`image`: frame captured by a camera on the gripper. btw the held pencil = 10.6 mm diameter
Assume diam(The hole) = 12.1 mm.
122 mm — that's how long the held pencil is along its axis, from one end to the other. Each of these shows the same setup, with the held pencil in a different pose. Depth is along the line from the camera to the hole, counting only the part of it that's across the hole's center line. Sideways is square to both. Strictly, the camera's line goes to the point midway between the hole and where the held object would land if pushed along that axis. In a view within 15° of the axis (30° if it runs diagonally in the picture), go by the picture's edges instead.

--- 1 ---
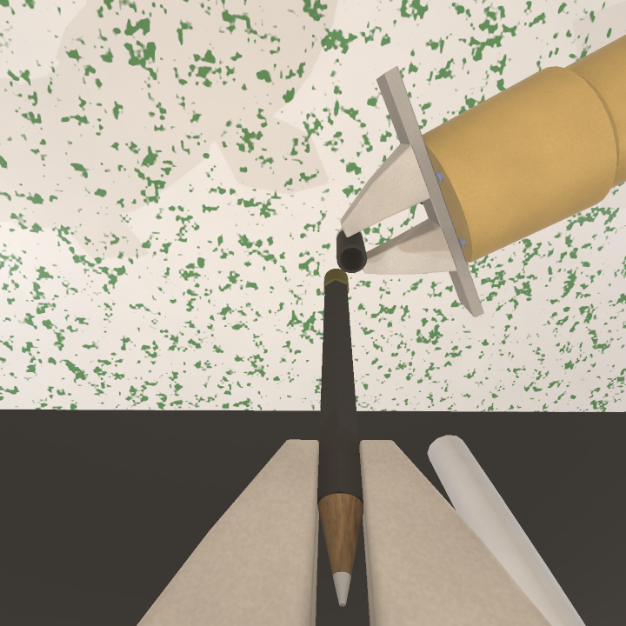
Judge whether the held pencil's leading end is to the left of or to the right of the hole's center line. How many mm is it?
8 mm left

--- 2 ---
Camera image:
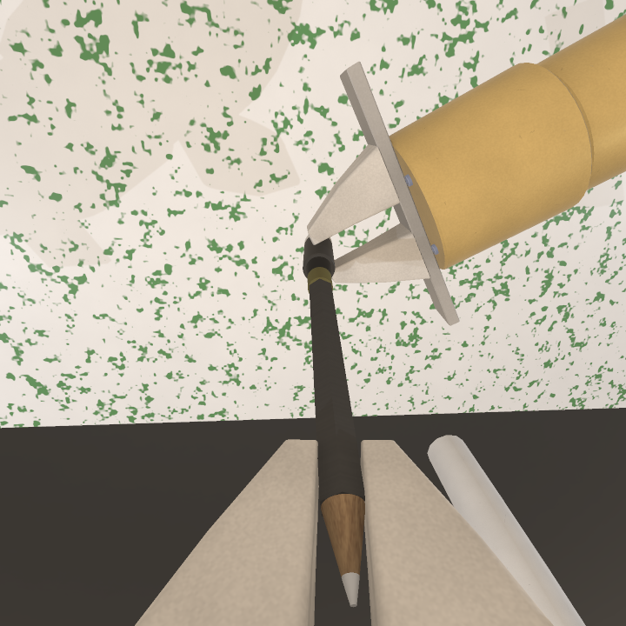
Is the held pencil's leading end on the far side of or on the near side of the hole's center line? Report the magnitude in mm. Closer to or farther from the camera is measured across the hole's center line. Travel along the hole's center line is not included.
0 mm
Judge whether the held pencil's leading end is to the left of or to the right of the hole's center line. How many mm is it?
0 mm

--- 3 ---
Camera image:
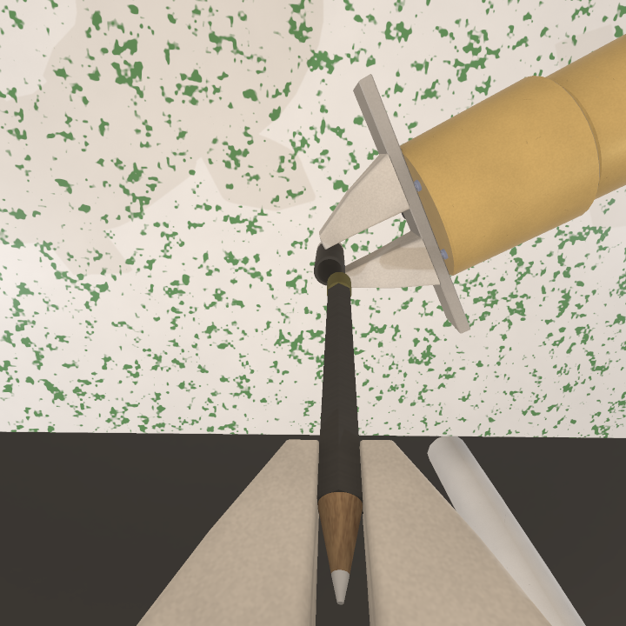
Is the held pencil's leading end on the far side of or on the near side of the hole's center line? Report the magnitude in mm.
1 mm to the far side
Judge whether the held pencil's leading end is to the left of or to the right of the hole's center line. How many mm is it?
4 mm right

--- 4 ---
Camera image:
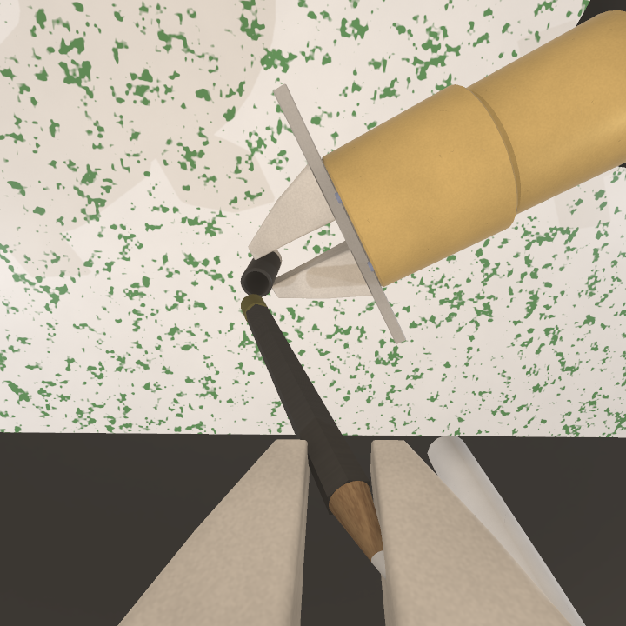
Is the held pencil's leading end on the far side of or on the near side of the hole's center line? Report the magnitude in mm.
4 mm to the far side
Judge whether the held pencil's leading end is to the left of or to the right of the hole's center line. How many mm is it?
3 mm right

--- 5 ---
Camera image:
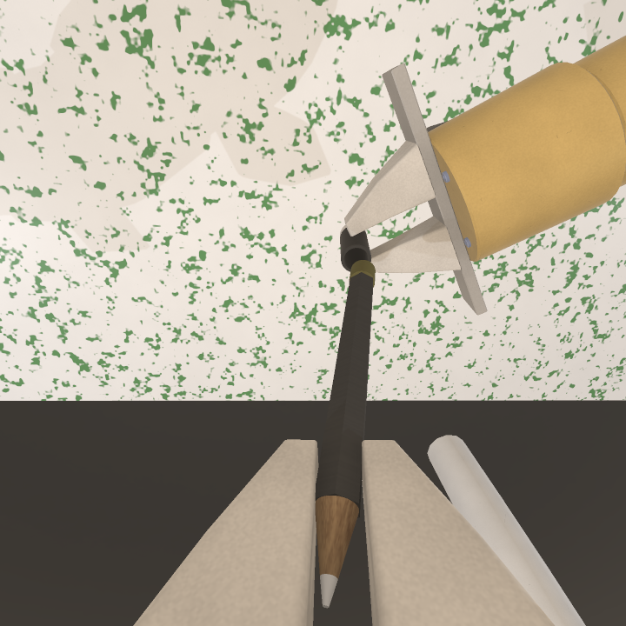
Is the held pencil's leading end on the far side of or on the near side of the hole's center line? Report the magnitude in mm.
5 mm to the near side
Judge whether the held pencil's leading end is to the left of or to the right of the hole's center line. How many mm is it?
2 mm right

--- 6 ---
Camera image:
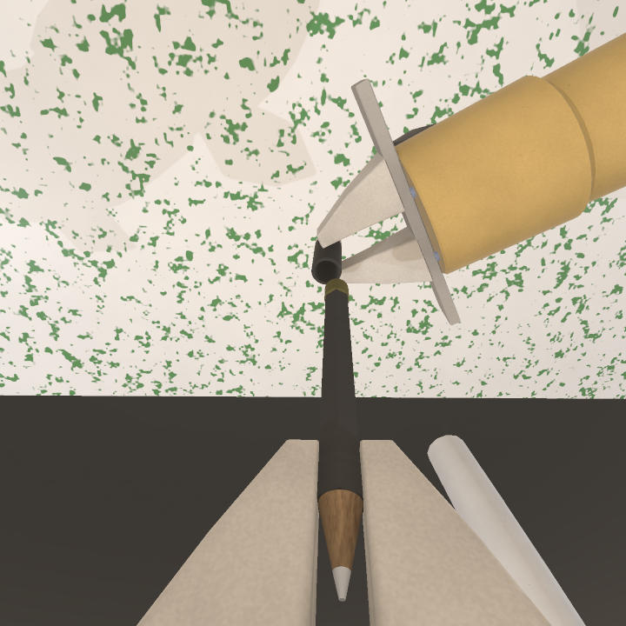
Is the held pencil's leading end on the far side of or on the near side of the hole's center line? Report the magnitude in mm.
2 mm to the near side
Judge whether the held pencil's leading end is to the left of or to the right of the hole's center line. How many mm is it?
5 mm right

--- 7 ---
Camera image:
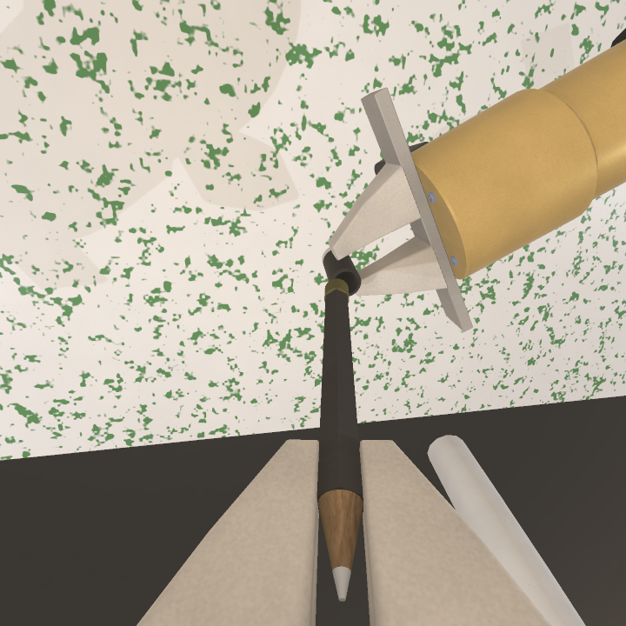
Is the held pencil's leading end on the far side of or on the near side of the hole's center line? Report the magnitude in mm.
4 mm to the near side
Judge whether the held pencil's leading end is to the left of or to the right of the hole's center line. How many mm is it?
5 mm left
